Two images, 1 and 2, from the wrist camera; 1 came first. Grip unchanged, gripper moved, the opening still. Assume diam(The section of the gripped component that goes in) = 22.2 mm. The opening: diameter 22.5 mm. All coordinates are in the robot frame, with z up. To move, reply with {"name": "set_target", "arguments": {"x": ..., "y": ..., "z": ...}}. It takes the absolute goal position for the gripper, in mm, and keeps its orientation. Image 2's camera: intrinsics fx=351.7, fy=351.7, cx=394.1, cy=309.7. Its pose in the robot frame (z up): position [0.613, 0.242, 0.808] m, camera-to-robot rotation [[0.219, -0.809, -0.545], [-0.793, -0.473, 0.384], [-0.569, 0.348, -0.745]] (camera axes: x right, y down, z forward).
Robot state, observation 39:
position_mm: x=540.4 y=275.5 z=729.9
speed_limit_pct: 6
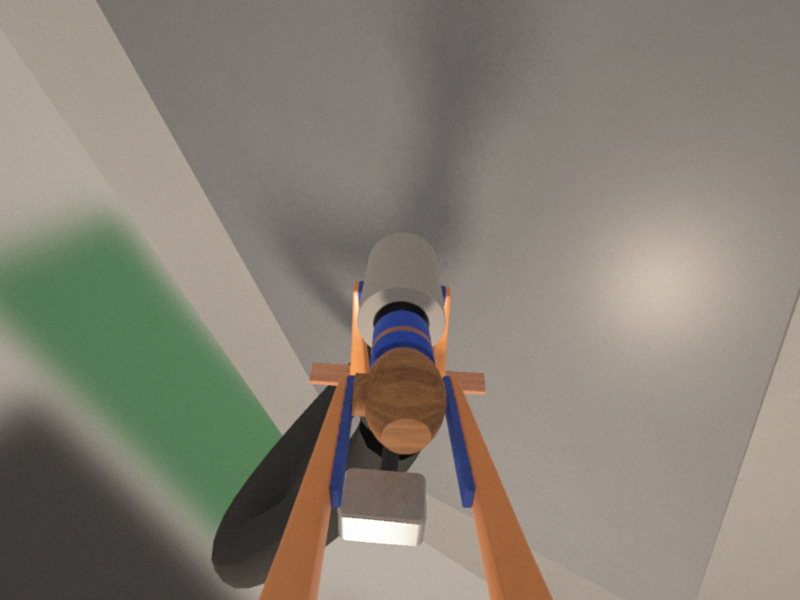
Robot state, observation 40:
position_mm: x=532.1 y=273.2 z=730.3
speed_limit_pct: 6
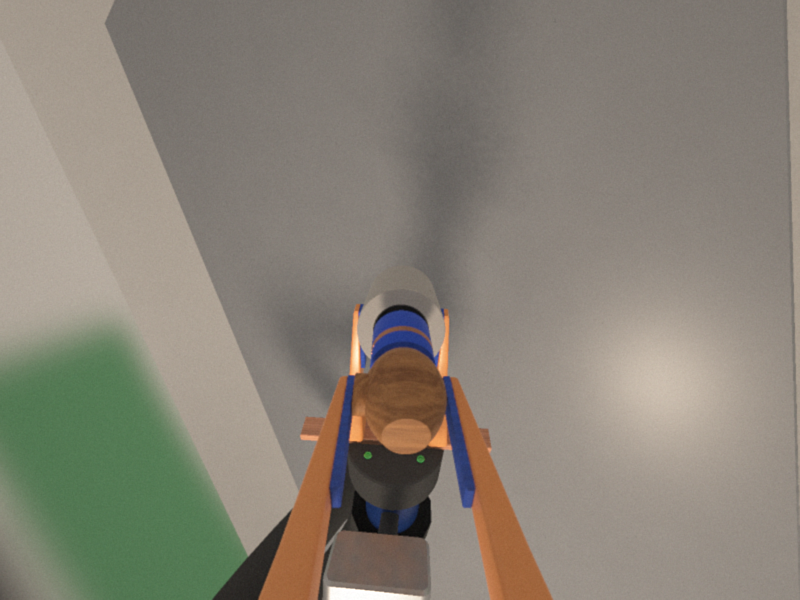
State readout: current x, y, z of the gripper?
x=532.1 y=273.2 z=730.3
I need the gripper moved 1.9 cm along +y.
{"name": "set_target", "arguments": {"x": 532.1, "y": 292.2, "z": 730.3}}
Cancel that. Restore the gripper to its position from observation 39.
{"name": "set_target", "arguments": {"x": 540.4, "y": 275.5, "z": 729.9}}
